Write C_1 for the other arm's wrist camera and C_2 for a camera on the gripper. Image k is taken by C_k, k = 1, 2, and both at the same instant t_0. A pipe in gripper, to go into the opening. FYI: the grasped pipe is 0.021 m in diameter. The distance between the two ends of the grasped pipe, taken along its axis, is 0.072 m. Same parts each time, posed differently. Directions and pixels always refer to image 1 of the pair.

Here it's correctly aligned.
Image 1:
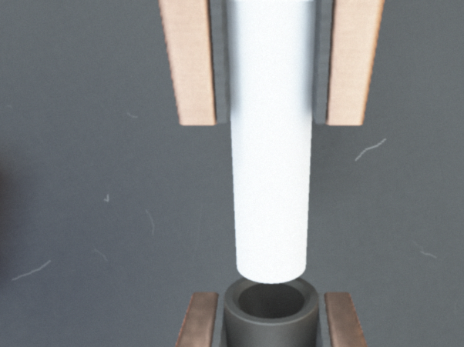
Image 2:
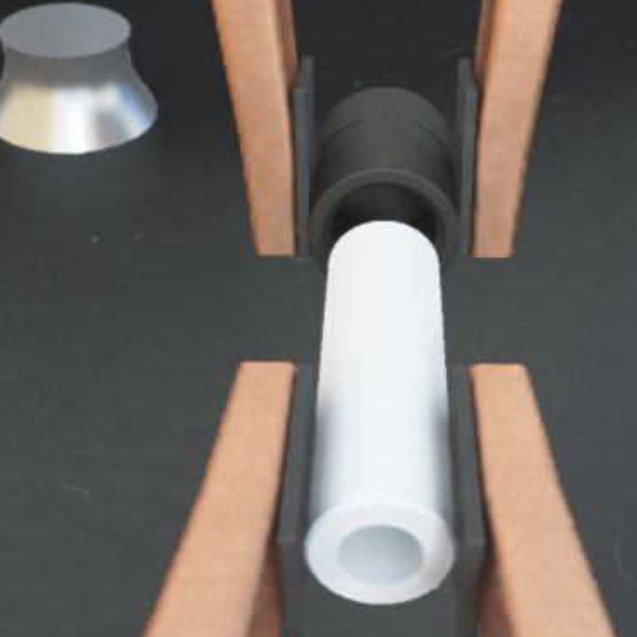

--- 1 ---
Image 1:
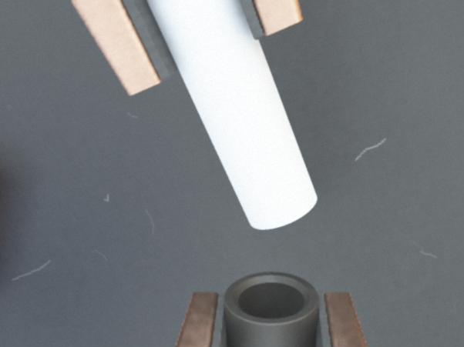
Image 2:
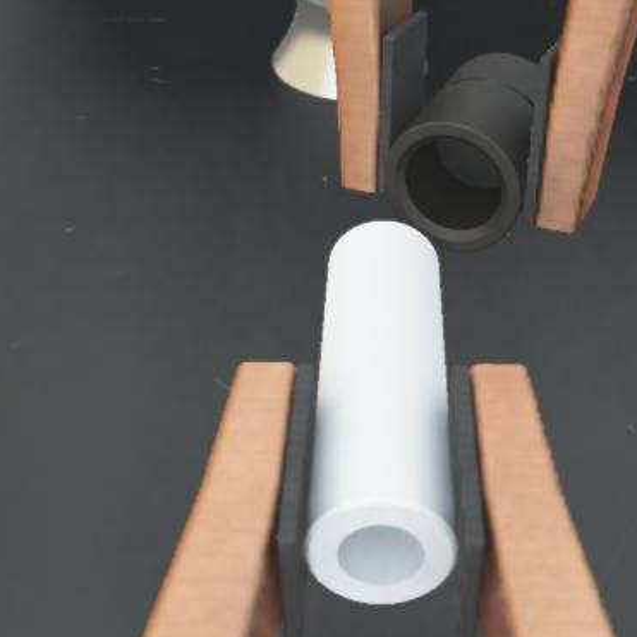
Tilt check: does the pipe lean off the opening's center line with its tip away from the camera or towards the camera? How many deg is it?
1° away

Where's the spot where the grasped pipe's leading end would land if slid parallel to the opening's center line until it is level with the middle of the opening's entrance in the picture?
(281, 290)

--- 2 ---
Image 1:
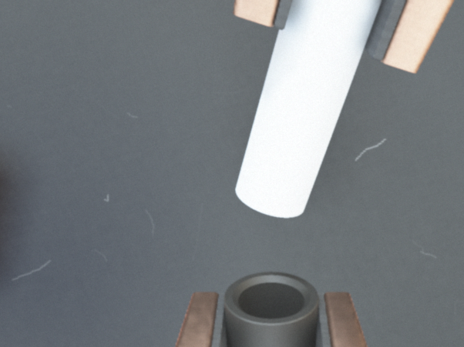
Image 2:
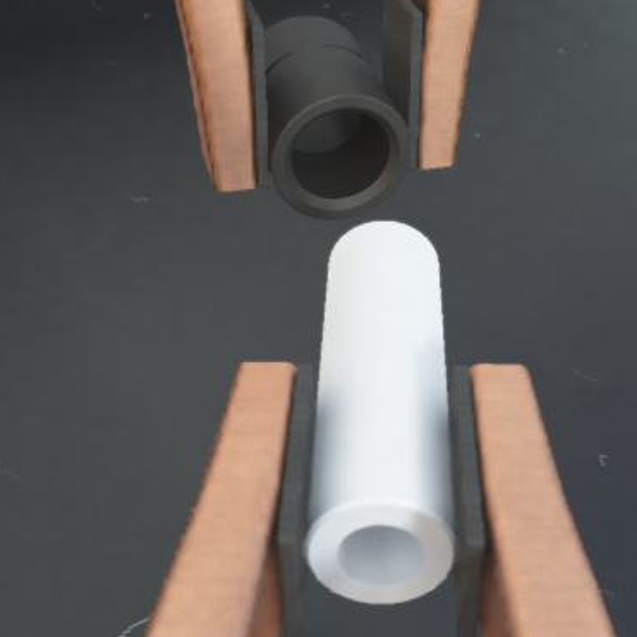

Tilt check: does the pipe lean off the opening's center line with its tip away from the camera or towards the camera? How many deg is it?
4° away

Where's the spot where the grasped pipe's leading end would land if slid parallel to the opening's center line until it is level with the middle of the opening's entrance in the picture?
(270, 286)

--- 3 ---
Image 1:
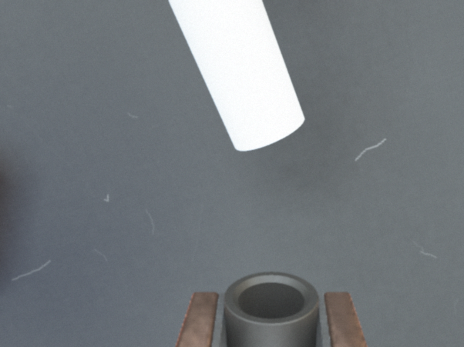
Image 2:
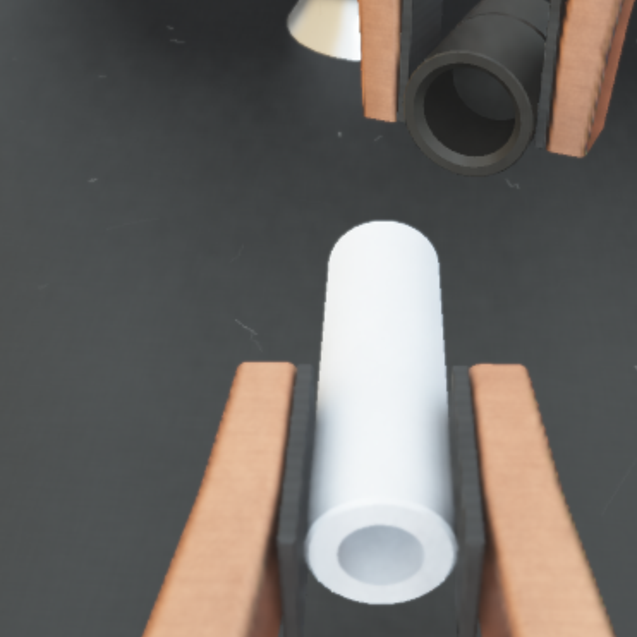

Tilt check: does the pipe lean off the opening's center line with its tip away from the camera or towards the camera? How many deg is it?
1° away

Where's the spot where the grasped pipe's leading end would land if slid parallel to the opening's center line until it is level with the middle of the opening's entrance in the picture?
(269, 280)

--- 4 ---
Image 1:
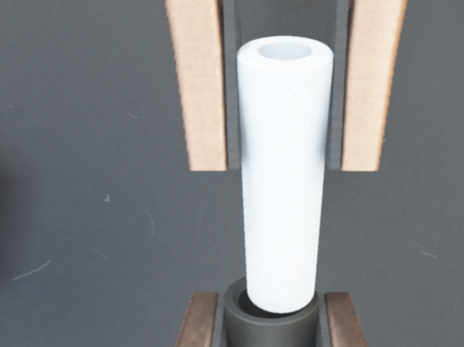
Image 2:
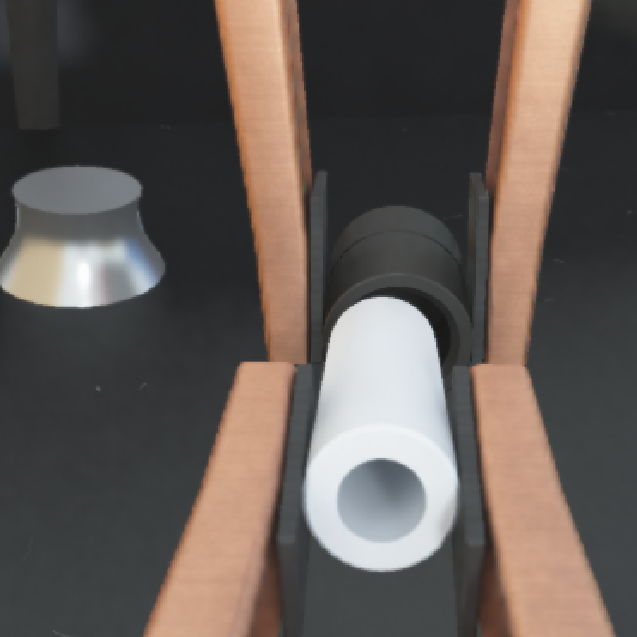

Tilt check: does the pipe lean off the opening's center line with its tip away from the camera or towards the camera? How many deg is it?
11° away

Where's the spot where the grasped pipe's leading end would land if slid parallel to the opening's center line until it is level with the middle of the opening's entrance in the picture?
(280, 296)
